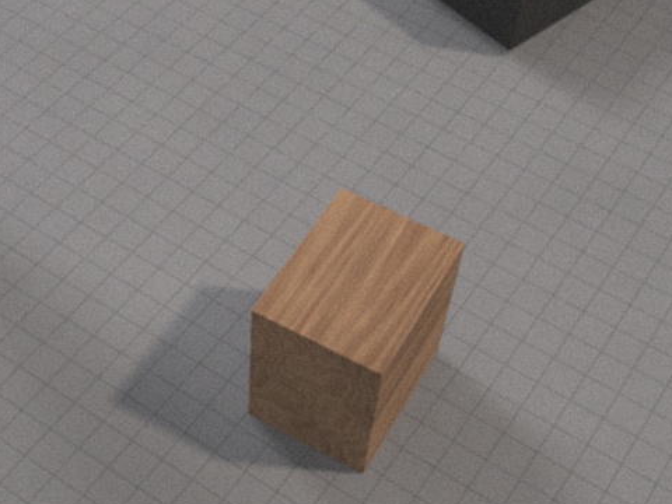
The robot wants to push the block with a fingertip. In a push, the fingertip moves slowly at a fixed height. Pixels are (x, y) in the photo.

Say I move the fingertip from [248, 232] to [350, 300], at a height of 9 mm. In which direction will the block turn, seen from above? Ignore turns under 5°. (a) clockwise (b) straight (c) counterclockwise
a
